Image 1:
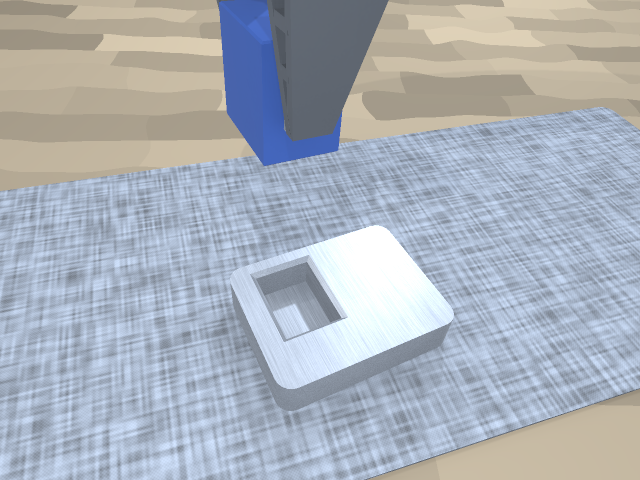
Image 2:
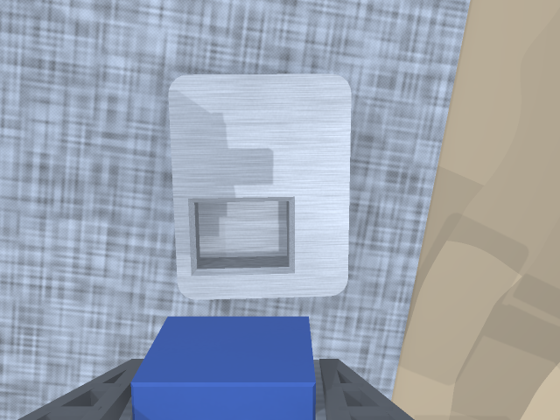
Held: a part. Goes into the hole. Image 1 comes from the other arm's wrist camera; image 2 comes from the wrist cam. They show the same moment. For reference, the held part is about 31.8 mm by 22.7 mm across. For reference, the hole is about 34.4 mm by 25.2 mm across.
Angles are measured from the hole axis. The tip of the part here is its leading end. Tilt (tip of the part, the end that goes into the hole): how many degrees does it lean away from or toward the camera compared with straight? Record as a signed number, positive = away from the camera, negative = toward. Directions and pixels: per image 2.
2°

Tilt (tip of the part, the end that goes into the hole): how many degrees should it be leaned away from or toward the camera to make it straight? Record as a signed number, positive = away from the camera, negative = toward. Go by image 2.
-2°

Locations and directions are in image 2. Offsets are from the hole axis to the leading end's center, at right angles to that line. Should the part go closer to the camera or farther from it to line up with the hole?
Closer

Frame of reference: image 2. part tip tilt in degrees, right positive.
4

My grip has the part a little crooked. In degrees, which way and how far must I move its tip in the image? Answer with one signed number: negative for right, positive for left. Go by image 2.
4°
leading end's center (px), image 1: [280, 132]
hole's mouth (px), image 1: [297, 295]
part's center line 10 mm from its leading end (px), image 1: [280, 101]
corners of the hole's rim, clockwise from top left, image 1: [255, 275], [307, 259], [342, 315], [286, 336]
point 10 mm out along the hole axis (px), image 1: [298, 280]
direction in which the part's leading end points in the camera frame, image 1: [-0.06, 0.75, 0.66]
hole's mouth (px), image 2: [242, 236]
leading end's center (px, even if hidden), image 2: [239, 362]
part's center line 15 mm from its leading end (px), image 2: [233, 394]
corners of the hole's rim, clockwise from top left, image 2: [193, 203], [289, 202], [289, 268], [196, 270]
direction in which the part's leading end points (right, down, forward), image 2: [0.00, -0.18, 0.98]
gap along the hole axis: 83.4 mm
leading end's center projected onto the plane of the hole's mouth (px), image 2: [243, 256]
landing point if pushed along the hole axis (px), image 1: [281, 300]

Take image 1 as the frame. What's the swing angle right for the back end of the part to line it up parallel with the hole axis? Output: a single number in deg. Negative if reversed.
-1

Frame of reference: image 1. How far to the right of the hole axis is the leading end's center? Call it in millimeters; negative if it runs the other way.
-6.9

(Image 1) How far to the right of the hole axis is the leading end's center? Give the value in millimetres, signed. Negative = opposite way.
-6.9
